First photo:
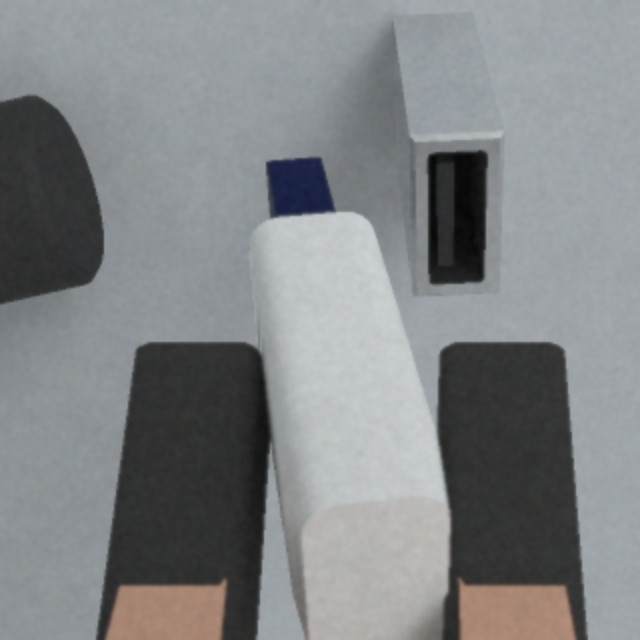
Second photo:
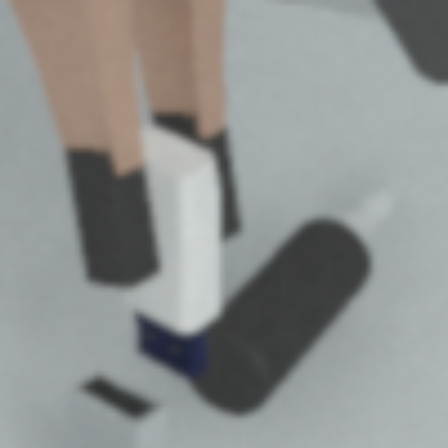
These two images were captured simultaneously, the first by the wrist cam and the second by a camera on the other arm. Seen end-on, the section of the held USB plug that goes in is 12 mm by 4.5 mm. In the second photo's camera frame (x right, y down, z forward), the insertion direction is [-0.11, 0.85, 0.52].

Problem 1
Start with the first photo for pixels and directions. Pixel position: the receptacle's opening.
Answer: [457, 220]
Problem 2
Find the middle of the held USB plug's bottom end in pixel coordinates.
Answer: [297, 224]
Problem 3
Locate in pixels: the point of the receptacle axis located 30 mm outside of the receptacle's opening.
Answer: [499, 450]
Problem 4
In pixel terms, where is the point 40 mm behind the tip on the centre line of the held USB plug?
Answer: [371, 563]
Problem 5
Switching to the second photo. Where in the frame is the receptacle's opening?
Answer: [117, 397]
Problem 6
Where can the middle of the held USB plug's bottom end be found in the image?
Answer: [172, 361]
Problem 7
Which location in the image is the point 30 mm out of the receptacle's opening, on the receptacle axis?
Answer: [124, 240]
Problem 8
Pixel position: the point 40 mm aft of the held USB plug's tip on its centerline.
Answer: [166, 163]
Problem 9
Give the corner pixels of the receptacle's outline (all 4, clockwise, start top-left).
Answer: [78, 388], [98, 375], [156, 406], [136, 419]
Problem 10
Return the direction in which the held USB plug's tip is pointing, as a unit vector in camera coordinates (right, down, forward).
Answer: [-0.04, 0.80, 0.59]
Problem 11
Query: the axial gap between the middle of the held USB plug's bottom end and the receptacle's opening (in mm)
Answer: 0.4 mm
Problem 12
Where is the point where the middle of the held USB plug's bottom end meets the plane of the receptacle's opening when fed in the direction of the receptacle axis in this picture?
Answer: [171, 363]
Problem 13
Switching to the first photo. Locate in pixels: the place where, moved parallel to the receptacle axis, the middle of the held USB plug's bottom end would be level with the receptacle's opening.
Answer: [297, 222]
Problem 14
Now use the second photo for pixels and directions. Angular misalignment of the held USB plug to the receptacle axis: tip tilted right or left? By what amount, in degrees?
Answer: right, 4 deg
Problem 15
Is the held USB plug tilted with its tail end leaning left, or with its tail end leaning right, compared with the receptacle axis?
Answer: left
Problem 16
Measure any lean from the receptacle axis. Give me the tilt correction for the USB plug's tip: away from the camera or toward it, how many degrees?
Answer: Toward the camera, 5°
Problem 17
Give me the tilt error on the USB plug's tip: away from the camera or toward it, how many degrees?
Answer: Away from the camera, 5°
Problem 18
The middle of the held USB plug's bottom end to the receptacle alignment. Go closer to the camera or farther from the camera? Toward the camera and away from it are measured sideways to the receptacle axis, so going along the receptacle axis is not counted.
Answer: closer
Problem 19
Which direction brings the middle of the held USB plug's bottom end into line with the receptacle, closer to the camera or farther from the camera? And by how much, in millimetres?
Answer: closer, 10.0 mm
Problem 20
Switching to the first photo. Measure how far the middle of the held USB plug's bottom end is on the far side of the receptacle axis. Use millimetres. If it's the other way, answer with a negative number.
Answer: -1.1
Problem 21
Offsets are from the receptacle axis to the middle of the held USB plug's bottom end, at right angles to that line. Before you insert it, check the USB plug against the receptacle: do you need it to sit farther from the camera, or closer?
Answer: Farther
